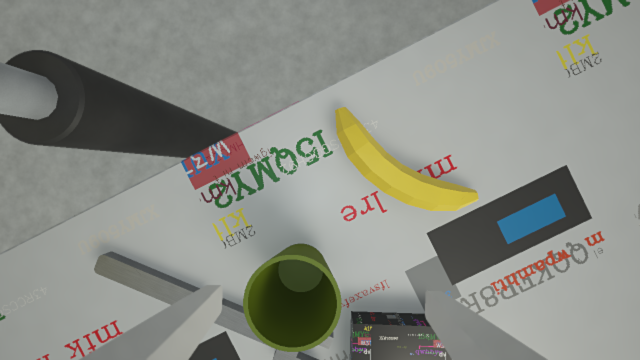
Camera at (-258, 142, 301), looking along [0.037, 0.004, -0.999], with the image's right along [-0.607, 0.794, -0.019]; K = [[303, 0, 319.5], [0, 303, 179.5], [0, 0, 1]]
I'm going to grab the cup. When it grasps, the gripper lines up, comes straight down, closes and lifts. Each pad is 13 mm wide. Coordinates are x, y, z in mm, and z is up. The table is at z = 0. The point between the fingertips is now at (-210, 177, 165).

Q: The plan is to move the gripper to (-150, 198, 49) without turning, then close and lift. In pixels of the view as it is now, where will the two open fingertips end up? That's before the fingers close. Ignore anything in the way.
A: (245, 310) and (355, 313)

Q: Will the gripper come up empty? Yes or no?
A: No

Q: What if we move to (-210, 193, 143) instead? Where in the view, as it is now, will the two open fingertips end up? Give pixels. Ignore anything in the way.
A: (259, 297) and (435, 302)

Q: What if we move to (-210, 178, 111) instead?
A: (252, 263) and (398, 266)

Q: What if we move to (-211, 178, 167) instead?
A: (223, 301) and (430, 306)

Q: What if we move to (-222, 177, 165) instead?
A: (237, 277) and (441, 282)

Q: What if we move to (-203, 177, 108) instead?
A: (244, 269) and (389, 273)
